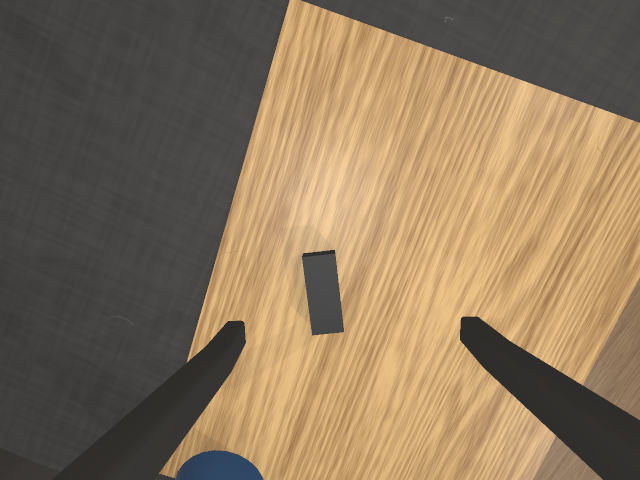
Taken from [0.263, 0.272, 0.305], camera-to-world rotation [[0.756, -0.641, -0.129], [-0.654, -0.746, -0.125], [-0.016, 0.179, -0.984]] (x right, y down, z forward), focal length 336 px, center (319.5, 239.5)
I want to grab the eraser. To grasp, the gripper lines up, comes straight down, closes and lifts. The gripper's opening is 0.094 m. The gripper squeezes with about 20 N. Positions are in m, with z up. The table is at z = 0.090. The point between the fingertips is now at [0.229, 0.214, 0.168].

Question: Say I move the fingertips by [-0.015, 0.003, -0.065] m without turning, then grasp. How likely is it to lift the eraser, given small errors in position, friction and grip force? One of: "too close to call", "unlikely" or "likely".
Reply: too close to call

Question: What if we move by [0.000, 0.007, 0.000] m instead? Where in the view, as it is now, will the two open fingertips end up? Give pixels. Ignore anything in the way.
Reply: [234, 323] and [450, 319]

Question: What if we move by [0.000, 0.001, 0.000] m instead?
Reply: [243, 331] and [459, 327]

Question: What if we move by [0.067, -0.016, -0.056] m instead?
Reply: [370, 240] and [532, 236]

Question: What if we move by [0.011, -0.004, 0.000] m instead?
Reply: [269, 325] and [486, 321]
